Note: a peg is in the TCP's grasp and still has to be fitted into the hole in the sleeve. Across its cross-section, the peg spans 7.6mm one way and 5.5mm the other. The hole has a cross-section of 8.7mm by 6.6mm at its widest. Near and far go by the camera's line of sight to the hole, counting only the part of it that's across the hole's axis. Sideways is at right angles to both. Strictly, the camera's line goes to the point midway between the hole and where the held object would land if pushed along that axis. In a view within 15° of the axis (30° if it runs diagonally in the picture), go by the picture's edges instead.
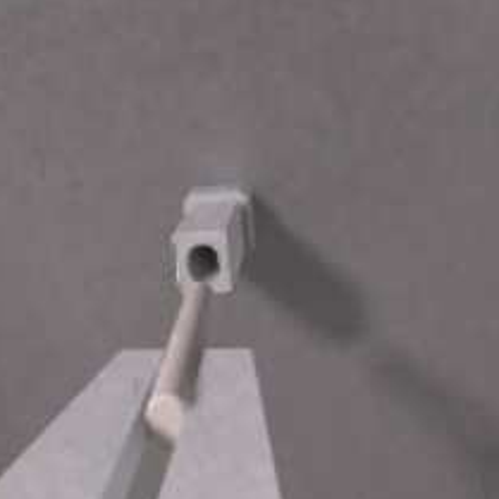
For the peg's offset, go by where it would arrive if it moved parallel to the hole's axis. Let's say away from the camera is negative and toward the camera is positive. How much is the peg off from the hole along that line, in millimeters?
-4 mm

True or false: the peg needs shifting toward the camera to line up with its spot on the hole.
True

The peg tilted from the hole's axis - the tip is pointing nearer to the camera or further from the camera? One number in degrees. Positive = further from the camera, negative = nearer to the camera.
+4

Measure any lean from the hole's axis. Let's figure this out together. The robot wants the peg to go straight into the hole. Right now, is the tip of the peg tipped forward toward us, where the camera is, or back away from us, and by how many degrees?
Back away from us, 4 degrees.

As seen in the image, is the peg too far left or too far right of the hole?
Too far right

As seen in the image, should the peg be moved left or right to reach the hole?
Left

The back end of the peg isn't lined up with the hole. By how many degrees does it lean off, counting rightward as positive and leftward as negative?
+2°

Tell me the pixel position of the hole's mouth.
(203, 264)

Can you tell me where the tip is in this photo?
(200, 299)

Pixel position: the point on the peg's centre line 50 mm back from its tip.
(170, 410)

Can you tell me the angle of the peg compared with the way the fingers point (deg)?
4°

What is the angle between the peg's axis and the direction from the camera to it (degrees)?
18°

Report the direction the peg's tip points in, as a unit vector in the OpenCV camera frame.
[-0.05, -0.14, 0.99]

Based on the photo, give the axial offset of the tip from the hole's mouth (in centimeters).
0.9 cm

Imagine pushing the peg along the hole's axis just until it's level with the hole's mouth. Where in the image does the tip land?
(206, 284)

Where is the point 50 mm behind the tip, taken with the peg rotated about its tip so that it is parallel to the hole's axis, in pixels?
(153, 427)

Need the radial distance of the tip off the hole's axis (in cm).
0.4 cm

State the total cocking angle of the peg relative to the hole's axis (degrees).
4°
